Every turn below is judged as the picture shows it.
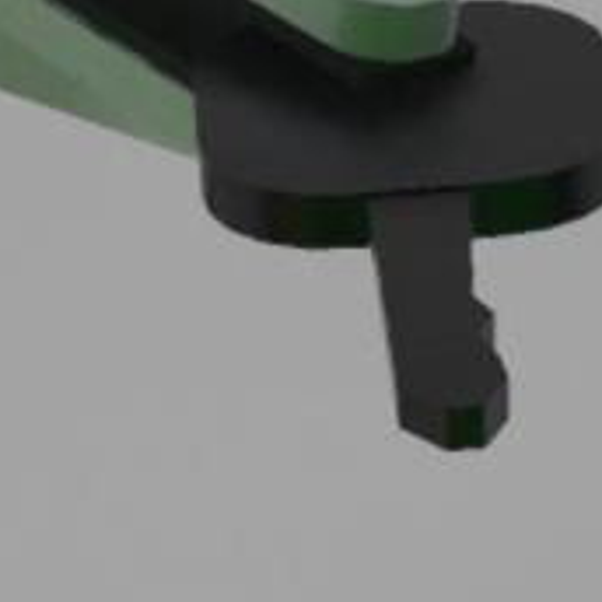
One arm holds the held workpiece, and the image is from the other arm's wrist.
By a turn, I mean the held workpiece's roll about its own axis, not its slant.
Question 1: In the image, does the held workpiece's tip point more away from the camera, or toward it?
Toward
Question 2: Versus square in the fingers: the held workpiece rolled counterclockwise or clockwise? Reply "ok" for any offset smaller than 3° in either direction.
Counterclockwise
